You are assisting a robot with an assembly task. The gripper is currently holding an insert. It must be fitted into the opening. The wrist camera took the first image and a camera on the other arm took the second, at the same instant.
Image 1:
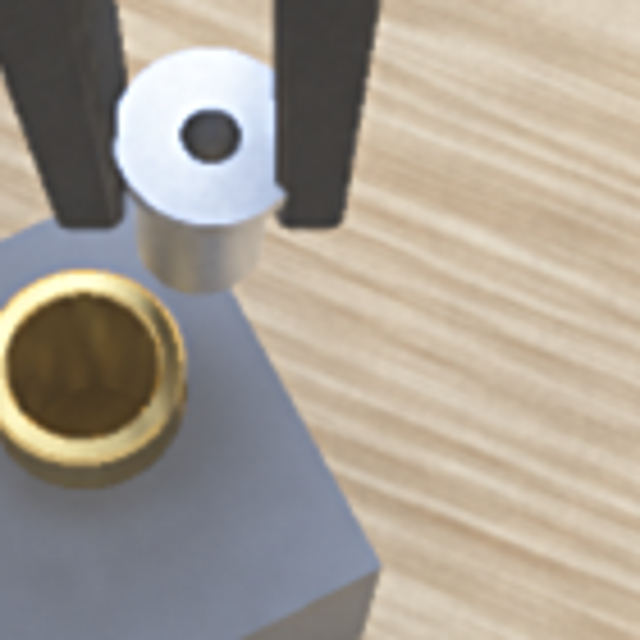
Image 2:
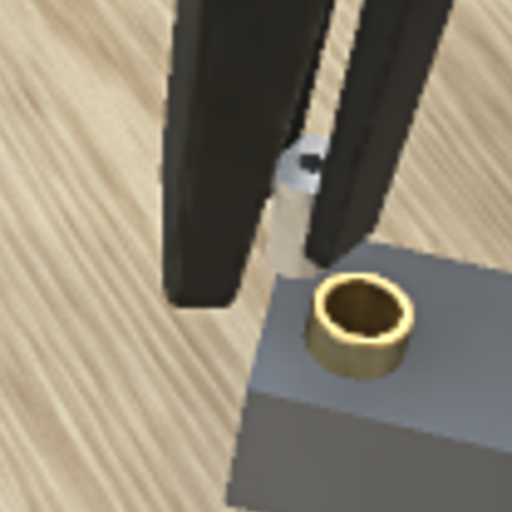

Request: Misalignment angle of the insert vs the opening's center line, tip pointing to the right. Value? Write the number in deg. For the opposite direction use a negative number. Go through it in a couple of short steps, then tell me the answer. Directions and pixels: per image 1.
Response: Tip at (199, 234)
10 mm back along its center line: (206, 176)
If it were straight, that would be at (198, 176)
The difference has a component of 7.2 px to the right
At about 15.97 px/mm, that's 7.2 / 15.97 = 0.5 mm
Its top leans asin(0.5 / 10) = 3° that way, so its tip points to the left
Answer: -3

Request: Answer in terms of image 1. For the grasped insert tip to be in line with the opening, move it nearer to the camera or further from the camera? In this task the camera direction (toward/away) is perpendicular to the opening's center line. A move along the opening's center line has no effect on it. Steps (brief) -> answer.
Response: Image 1: tip at (199, 234), opening at (82, 364)
Image 2: tip at (297, 256), opening at (362, 307)
Let g be the gap along the axis, d the offset away from image 1's camera, and s the offset to the right in image 1
s ≈ 8.5 mm
In image 1 it looks 7.3 mm out along the axis: 0.32 g + 0.94 d - 0.08 s = 7.3
In image 2 it looks 4.5 mm out along the axis: 0.72 g - 0.65 d + 0.26 s = 4.5
Solving: g = 8.3 mm, d = 5.7 mm
Answer: Nearer
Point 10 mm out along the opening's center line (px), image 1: (75, 315)
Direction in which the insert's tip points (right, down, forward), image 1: [-0.08, 0.39, 0.92]
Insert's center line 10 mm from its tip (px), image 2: (306, 199)
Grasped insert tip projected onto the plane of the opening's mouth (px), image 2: (288, 300)
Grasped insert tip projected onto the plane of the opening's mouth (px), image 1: (199, 278)

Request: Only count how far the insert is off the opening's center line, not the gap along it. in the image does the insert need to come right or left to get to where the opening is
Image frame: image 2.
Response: right
